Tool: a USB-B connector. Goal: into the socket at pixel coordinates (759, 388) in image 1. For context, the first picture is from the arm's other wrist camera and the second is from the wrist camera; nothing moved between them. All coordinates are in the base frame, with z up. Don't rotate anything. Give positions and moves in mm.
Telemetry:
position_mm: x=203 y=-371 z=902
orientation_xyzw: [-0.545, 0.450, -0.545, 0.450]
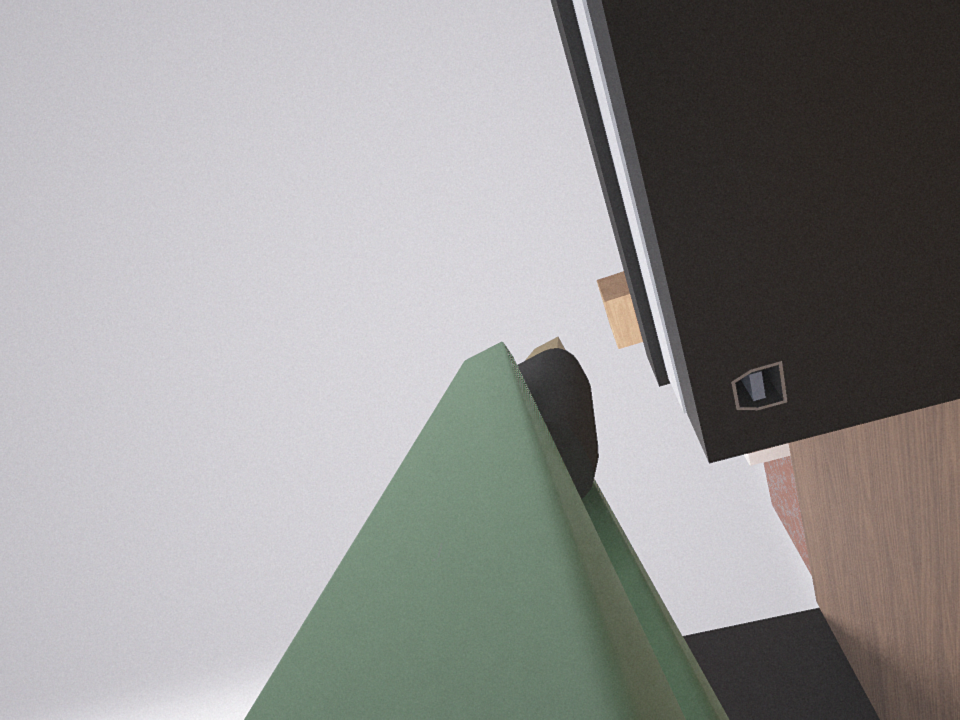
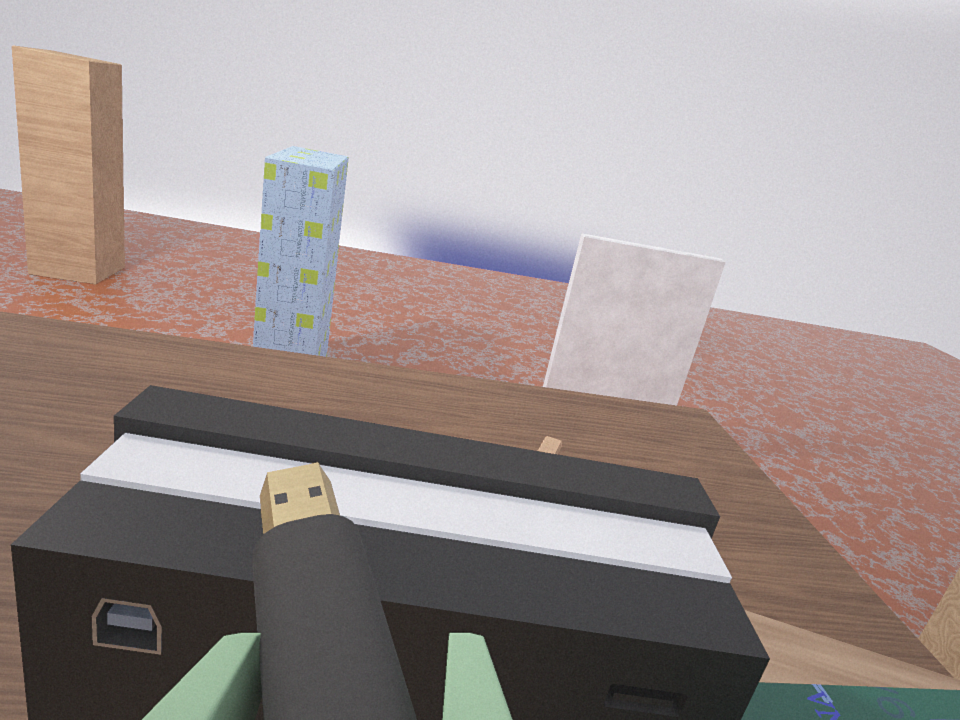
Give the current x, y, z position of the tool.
x=203 y=-371 z=902
